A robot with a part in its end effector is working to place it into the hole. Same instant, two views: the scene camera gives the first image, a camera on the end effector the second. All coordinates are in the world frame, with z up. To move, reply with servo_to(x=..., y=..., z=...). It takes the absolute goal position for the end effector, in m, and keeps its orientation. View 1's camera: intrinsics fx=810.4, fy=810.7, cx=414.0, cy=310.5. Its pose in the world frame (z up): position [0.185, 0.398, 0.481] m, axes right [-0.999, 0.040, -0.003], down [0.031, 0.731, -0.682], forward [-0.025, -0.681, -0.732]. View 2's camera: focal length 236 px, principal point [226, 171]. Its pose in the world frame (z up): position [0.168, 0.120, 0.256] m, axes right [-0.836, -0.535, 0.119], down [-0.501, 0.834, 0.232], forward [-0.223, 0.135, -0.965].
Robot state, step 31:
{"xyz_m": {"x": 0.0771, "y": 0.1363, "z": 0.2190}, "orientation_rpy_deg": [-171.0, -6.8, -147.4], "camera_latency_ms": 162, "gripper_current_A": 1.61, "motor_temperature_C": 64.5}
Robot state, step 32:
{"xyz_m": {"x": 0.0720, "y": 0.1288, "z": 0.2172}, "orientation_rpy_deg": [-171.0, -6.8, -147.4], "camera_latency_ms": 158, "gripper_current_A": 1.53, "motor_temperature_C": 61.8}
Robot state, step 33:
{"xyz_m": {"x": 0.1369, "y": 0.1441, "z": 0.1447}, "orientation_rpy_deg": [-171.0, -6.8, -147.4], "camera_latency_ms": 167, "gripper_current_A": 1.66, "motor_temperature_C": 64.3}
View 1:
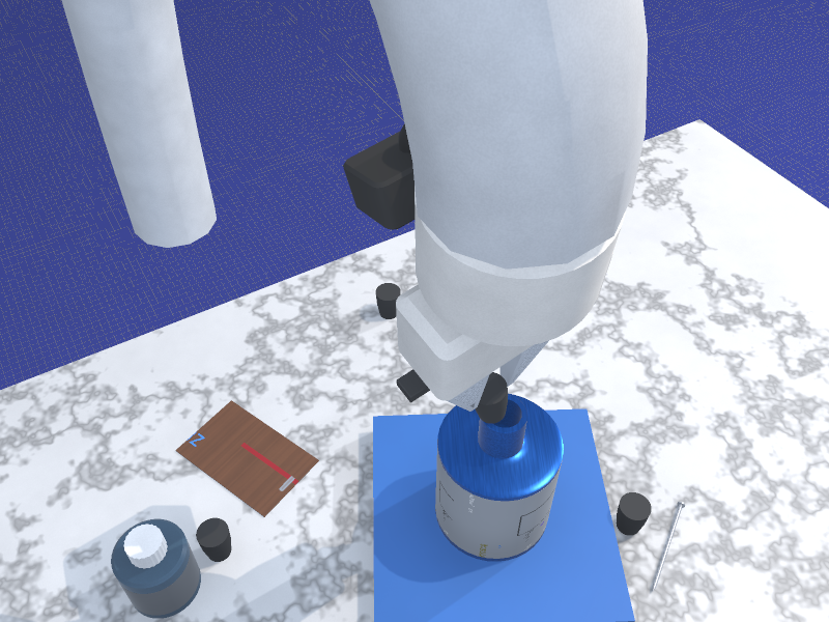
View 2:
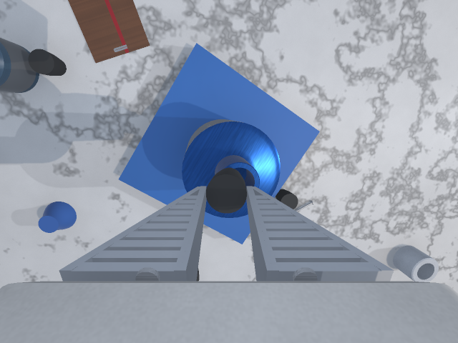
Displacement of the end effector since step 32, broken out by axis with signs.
{"x": 0.0649, "y": 0.0153, "z": -0.0725}
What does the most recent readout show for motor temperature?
64.3 C
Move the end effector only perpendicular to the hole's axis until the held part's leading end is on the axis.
servo_to(x=0.1298, y=0.1431, z=0.1447)
